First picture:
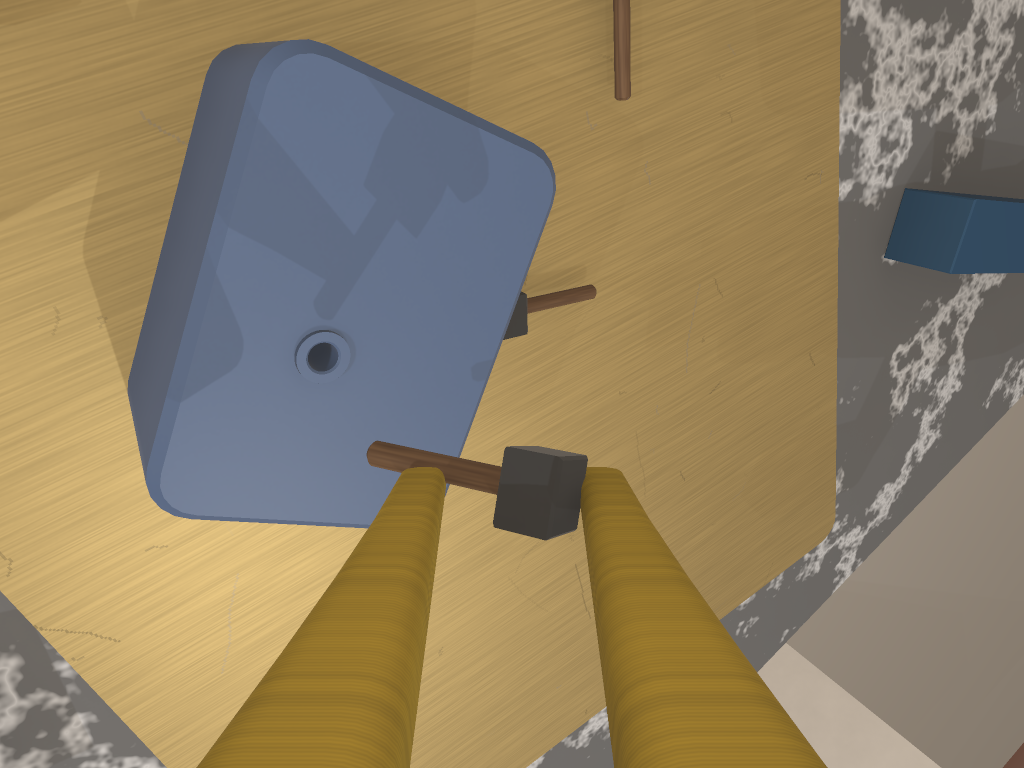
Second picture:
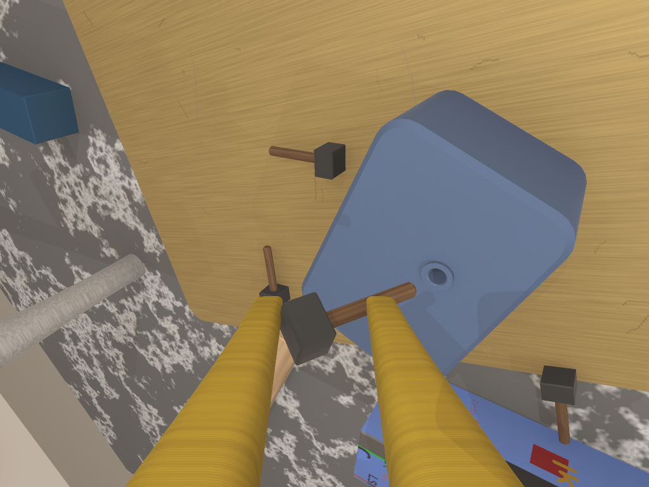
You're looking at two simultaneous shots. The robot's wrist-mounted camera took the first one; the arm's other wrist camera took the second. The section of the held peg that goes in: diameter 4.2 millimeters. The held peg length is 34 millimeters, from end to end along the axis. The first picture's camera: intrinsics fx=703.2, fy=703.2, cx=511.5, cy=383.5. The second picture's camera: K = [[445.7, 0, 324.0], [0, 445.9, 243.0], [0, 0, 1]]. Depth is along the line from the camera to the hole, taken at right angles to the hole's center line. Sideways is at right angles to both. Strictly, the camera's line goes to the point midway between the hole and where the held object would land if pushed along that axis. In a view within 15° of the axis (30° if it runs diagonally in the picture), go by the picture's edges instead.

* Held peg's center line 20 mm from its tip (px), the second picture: [343, 314]
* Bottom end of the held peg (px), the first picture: [371, 452]
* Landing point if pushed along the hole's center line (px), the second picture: [438, 251]
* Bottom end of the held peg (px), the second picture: [413, 288]

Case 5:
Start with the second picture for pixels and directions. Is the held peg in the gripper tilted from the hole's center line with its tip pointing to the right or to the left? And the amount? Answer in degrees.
Right, 30°

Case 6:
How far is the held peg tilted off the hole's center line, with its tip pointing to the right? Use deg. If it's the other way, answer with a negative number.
+30

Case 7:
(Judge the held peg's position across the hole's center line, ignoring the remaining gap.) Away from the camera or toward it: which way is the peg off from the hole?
toward

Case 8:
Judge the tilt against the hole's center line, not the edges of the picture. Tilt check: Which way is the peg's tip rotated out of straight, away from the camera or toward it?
The tip is rotated 16° toward the camera.

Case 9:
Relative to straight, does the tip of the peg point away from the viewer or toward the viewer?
toward
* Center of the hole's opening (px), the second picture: [436, 277]
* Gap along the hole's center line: 21.1 mm
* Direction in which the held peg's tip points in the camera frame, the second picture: [0.89, -0.27, 0.35]
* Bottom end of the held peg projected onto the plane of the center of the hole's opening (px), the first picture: [332, 402]
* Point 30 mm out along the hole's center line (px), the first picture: [384, 427]
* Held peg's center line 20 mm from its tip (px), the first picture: [480, 476]
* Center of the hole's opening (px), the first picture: [323, 358]
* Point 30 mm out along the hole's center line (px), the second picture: [398, 337]
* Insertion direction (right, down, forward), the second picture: [0.50, -0.44, 0.74]

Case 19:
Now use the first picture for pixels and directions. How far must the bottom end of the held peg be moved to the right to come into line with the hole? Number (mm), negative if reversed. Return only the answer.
-0.5
